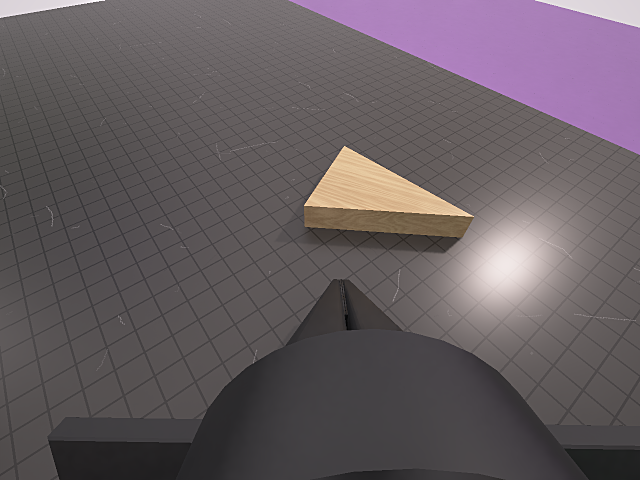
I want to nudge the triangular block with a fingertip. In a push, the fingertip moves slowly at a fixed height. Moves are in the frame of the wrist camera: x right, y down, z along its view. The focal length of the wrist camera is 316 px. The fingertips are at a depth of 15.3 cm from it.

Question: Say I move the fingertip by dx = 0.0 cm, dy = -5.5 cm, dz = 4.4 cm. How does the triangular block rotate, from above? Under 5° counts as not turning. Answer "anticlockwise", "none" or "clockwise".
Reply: clockwise

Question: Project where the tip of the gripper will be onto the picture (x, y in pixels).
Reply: (336, 193)

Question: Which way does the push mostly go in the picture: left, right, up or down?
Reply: up

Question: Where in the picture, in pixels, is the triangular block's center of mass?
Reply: (369, 197)
